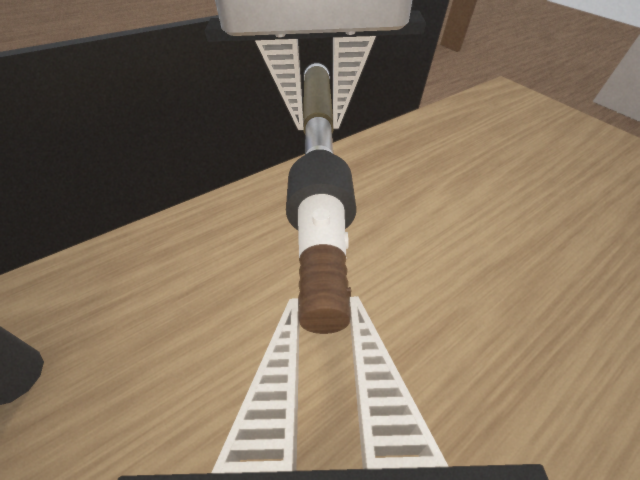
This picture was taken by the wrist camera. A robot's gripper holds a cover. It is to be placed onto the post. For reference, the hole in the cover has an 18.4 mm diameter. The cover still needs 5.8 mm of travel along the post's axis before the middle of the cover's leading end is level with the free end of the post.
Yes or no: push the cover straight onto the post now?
Yes. It's lined up and straight, so slide it straight on.
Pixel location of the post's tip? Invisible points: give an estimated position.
(319, 160)
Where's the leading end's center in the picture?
(319, 166)
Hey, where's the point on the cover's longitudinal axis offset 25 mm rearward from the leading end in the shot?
(320, 193)
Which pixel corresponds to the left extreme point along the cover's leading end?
(300, 166)
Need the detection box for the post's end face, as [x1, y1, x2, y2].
[308, 150, 330, 169]
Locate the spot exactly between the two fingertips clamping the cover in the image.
(324, 303)
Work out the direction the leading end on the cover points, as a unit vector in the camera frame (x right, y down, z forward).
[-0.02, -0.73, 0.68]
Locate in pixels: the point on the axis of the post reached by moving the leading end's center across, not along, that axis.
(319, 166)
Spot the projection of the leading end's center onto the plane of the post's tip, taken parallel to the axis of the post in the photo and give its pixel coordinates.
(319, 160)
